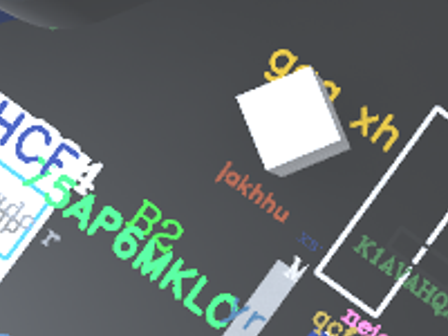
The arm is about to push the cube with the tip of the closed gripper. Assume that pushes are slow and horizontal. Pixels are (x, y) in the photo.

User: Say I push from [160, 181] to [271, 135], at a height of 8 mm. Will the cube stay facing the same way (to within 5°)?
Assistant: Yes.
